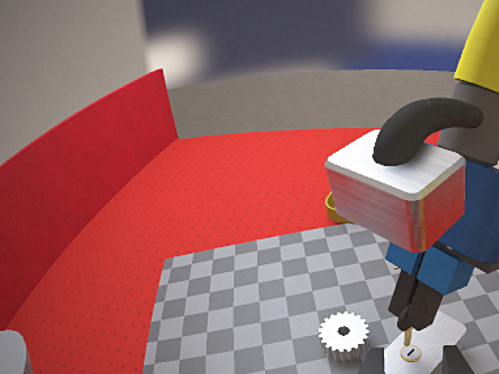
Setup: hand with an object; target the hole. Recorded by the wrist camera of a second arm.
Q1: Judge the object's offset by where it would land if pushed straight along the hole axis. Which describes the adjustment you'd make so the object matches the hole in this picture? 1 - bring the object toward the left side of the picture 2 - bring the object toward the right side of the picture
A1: 2

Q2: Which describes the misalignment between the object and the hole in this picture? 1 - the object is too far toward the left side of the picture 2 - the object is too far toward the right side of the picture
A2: 1

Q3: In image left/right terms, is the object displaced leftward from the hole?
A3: Yes
